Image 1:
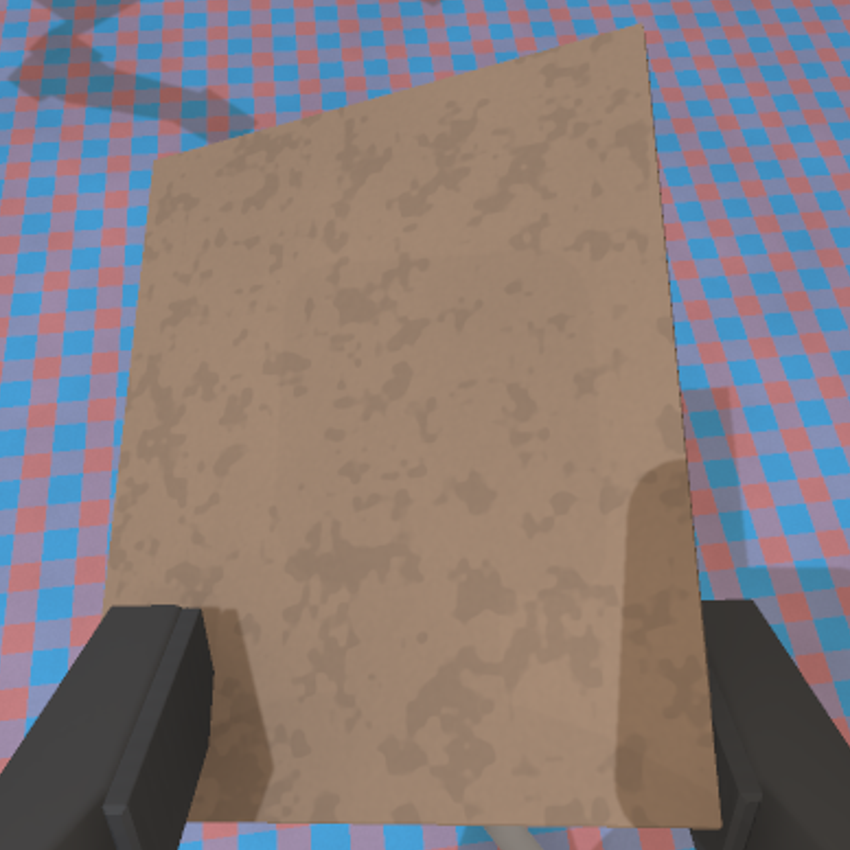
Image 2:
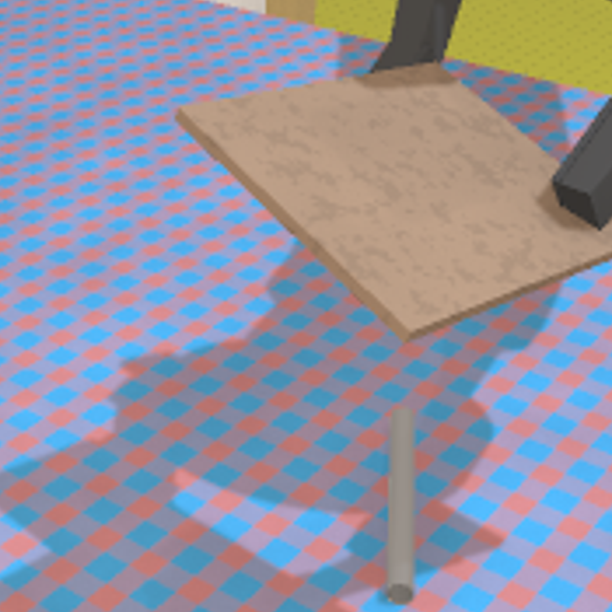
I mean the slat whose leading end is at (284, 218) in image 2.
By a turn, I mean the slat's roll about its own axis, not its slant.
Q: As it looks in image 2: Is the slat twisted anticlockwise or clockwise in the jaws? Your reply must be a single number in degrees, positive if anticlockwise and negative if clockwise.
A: -21
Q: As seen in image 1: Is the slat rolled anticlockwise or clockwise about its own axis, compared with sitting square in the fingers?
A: anticlockwise
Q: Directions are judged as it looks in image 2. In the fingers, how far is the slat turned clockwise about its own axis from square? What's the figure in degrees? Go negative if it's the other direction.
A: 21
